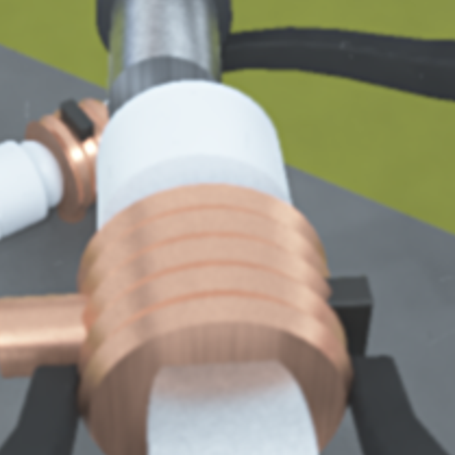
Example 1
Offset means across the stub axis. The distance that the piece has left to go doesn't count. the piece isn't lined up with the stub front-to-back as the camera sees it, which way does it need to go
back, away from the camera

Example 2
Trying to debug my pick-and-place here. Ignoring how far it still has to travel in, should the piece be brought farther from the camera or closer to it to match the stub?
Farther

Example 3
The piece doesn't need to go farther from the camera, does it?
Yes, it does.

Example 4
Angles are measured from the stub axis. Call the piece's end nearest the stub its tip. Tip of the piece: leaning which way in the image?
Left

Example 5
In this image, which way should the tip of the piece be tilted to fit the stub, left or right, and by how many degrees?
Right, 2.8 degrees

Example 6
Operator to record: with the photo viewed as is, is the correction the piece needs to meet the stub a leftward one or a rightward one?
Leftward

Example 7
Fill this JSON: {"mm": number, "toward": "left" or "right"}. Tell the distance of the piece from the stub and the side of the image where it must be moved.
{"mm": 3.3, "toward": "left"}
